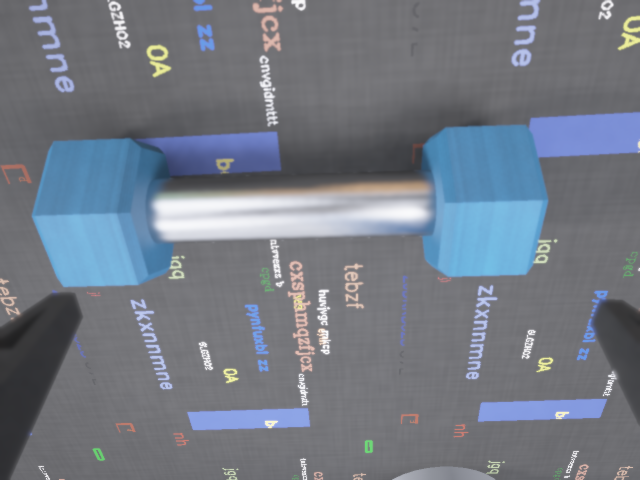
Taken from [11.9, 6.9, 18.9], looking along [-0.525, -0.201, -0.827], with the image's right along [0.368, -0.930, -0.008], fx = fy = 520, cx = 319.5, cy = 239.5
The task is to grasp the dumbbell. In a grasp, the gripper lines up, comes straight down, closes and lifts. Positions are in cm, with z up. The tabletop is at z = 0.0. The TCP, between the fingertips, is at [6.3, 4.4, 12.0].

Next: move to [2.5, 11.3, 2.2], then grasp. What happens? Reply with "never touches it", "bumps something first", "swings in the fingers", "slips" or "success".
slips
